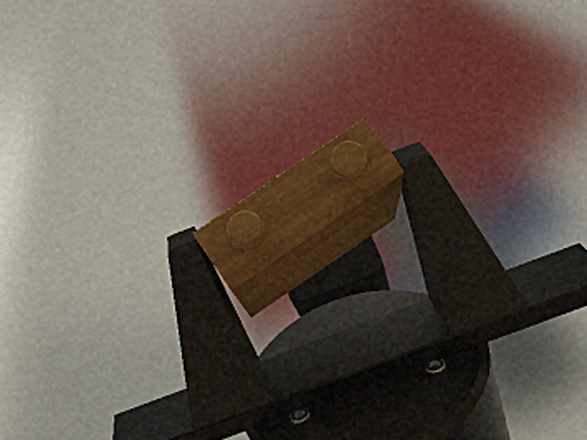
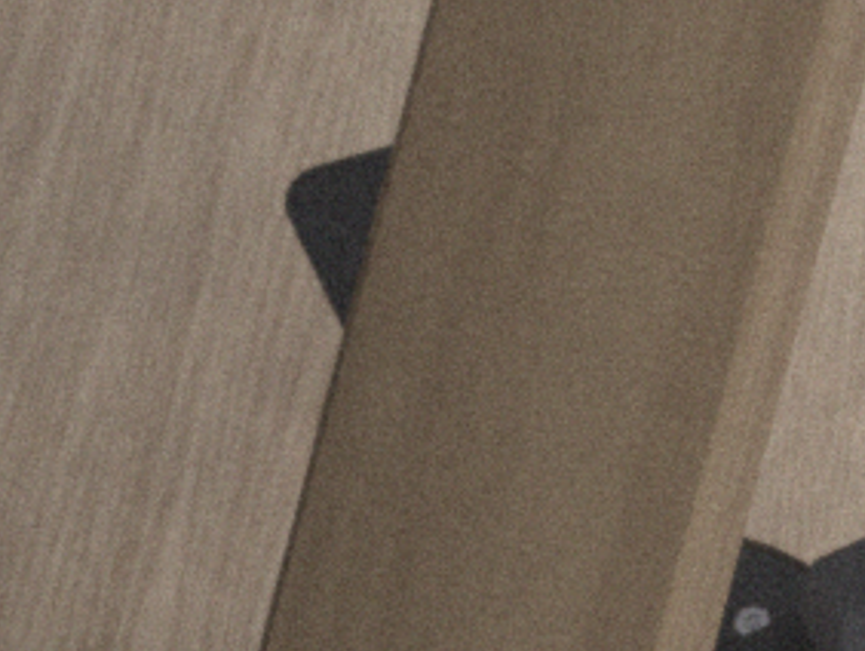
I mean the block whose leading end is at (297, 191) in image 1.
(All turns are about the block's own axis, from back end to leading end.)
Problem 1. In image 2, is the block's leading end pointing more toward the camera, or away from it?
Away
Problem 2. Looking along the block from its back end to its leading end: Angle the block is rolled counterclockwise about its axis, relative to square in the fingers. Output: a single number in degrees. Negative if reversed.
-15
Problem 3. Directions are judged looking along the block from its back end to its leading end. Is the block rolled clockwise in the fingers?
Yes
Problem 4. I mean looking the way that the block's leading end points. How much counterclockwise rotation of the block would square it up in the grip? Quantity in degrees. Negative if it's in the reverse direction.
15
